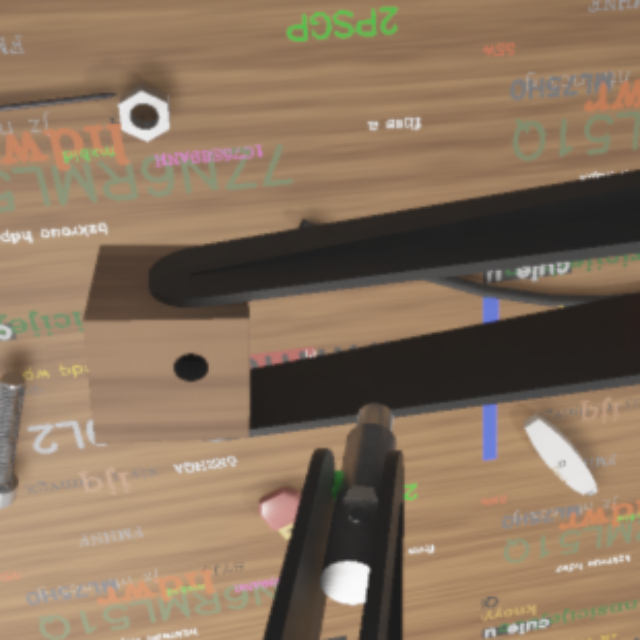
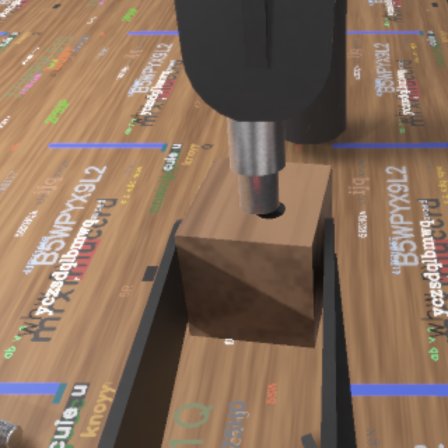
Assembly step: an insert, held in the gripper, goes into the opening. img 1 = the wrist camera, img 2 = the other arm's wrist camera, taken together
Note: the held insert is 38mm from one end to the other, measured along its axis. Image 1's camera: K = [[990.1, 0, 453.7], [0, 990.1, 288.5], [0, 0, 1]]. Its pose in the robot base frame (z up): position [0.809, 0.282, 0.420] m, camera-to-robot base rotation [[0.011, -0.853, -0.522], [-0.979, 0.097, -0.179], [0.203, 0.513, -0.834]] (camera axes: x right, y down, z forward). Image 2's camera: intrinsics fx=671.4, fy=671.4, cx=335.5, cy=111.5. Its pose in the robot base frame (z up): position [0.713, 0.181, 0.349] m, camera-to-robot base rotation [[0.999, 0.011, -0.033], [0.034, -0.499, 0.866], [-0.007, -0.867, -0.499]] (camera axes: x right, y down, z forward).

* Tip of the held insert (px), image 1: (375, 416)
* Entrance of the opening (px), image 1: (191, 367)
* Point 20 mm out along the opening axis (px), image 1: (187, 432)
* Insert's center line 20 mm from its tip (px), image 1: (363, 496)
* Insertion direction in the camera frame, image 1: [-0.19, -0.51, 0.84]
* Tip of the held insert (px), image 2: (259, 206)
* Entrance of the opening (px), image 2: (270, 209)
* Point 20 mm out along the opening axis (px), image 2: (265, 132)
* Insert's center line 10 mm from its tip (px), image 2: (257, 147)
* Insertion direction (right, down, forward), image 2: [0.01, 0.87, 0.49]
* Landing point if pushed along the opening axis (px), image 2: (268, 323)
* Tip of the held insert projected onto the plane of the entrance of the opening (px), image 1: (359, 335)
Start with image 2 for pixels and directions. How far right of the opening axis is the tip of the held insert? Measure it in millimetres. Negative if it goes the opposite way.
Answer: -1.9
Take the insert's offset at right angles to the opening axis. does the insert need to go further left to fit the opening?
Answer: no
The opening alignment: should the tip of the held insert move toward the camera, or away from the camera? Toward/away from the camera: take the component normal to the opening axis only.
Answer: Away
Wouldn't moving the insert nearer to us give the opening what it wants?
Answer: No
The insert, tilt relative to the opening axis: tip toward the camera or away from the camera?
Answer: Toward
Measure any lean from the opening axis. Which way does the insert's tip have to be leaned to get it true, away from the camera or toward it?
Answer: Away
